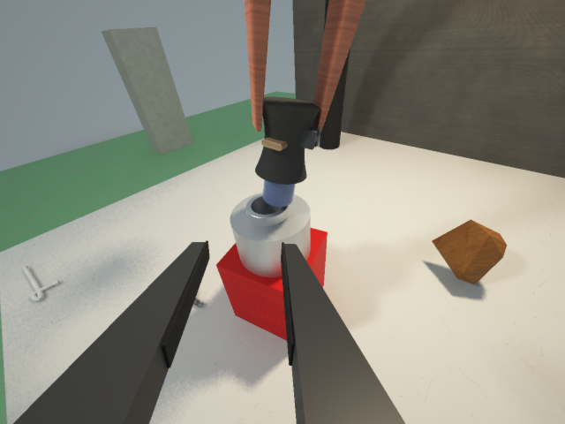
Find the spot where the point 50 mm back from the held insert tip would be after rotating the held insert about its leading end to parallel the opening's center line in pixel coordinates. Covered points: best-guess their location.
[272, 146]
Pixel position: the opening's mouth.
[267, 204]
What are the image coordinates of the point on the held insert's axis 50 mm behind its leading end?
[284, 145]
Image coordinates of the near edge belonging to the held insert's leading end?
[279, 206]
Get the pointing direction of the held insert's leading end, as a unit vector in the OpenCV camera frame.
[-0.12, 0.82, 0.57]
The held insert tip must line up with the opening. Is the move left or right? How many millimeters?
left, 10.4 mm
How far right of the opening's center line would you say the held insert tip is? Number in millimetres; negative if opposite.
+10.4
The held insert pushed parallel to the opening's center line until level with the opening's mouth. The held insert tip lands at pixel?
[278, 202]
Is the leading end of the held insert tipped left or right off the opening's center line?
left
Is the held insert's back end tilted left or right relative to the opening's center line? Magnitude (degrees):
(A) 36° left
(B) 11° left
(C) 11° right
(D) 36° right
C
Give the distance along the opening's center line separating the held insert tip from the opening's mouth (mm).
4.4 mm
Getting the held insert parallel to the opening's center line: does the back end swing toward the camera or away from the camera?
toward
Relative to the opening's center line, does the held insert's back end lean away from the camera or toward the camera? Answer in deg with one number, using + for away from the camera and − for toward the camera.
+2
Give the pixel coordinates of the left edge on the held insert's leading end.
[263, 198]
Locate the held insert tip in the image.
[277, 198]
